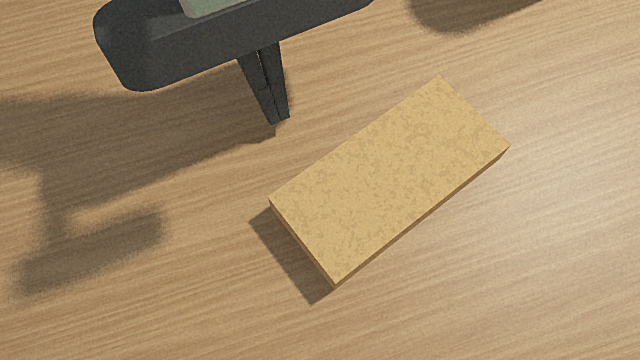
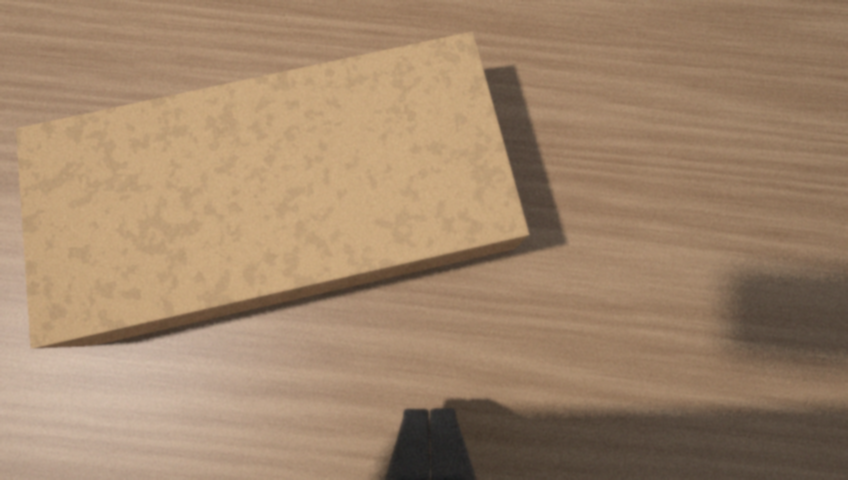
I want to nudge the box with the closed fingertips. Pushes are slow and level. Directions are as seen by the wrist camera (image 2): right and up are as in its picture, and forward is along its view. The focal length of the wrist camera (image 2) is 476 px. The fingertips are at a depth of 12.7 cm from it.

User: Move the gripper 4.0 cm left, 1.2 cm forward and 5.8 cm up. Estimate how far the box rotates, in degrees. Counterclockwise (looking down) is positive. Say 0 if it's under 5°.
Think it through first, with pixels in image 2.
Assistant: The push goes from (429, 436) to (293, 220).
In image 2, it goes mostly up.
The center of mass is at (277, 191).
The push's line passes through the center of mass.
Pushing up, through the center of mass, slides it with almost no turn.
Answer: 0
